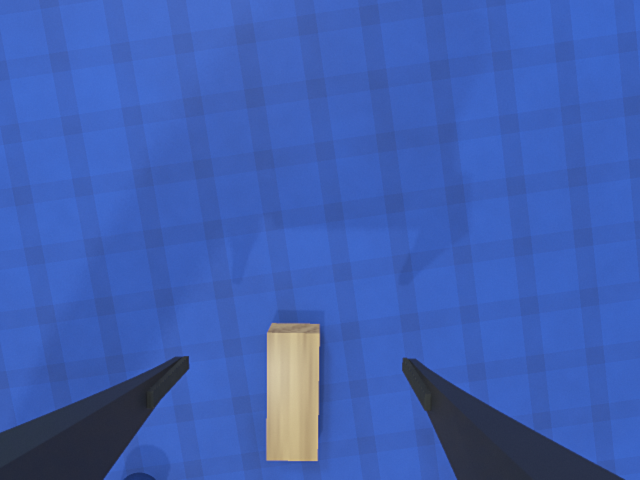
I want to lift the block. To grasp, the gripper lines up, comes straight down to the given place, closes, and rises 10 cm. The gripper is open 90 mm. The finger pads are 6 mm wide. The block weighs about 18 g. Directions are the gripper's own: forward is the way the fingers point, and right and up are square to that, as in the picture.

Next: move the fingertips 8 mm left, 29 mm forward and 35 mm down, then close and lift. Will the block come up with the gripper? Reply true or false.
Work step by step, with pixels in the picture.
Open fingertips: (199, 399) and (369, 401)
Their height above the table: 19 mm
Way in: clear.
Between the pads: nothing. They close 4 mm short of it.
Answer: false
